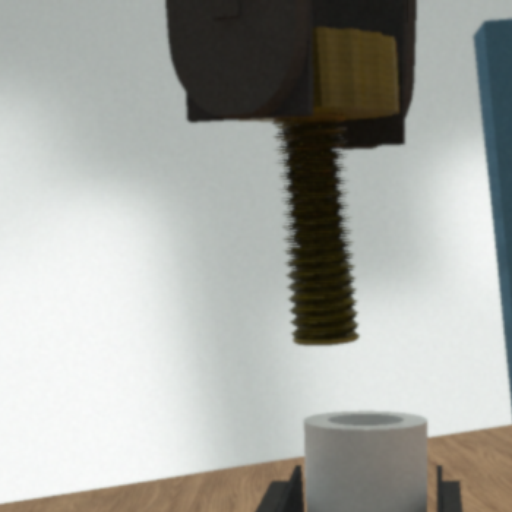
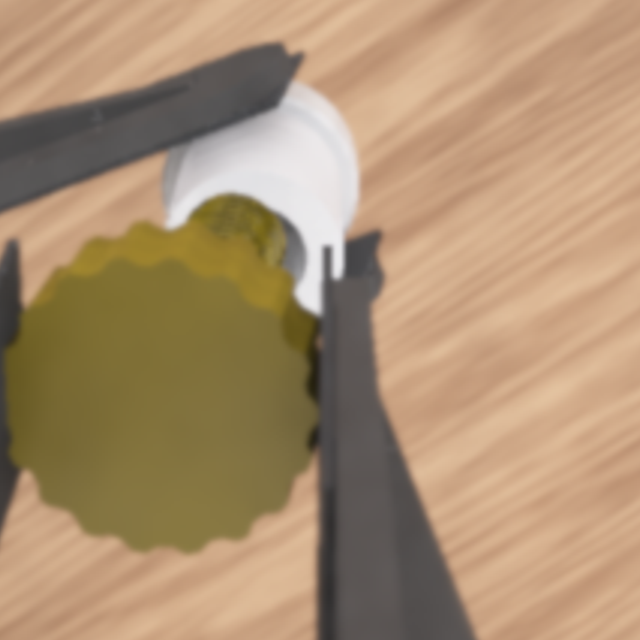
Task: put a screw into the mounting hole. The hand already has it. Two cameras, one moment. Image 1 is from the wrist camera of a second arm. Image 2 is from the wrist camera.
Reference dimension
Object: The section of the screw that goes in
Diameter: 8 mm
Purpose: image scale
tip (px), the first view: (326, 340)
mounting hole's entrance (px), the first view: (366, 419)
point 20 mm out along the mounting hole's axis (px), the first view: (363, 239)
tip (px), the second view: (234, 241)
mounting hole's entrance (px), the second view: (251, 258)
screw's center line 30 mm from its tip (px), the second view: (156, 410)
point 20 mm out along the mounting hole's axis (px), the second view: (240, 357)
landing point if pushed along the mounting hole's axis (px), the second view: (239, 203)
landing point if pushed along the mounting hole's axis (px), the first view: (328, 417)
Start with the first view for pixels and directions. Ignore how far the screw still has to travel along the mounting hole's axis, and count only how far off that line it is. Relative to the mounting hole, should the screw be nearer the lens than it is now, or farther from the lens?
Nearer
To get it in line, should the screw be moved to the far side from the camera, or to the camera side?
To the camera side, 1.5 mm.
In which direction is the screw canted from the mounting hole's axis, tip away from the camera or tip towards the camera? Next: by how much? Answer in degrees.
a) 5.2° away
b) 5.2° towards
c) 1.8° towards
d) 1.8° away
a
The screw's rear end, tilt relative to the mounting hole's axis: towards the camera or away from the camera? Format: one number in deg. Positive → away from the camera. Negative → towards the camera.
-5.2
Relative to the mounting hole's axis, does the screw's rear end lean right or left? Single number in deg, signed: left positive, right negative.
3.1
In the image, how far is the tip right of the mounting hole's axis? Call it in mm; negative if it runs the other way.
-4.4
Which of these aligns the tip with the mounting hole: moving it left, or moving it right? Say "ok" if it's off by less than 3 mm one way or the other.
right
